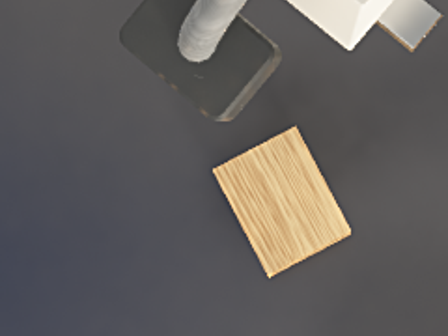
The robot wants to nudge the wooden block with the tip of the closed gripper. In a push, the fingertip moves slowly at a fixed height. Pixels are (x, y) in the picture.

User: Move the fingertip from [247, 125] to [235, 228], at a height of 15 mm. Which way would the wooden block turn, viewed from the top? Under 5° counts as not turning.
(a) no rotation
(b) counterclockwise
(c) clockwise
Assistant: b
